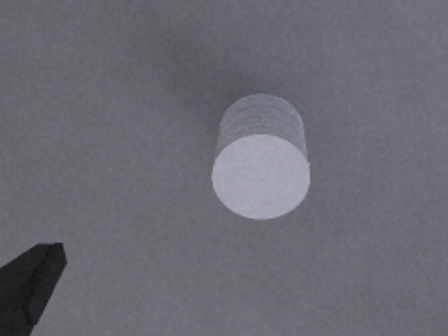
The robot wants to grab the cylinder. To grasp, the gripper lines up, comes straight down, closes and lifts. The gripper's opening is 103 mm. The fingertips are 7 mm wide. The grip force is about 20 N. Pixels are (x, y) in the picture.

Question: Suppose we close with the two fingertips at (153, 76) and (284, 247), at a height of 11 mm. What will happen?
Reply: A finger catches its edge, and pushes it aside.
